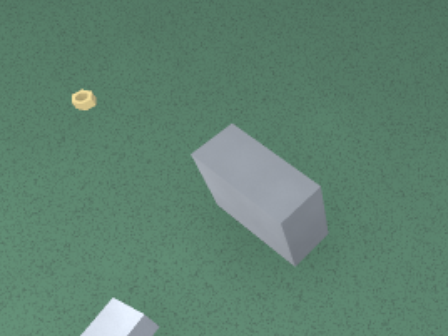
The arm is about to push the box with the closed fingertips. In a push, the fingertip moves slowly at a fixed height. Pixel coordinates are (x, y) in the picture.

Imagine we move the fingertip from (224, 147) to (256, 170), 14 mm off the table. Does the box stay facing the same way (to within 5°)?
No

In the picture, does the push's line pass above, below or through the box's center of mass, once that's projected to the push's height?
Above it

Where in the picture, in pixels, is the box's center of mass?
(264, 196)

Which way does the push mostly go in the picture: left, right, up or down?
right
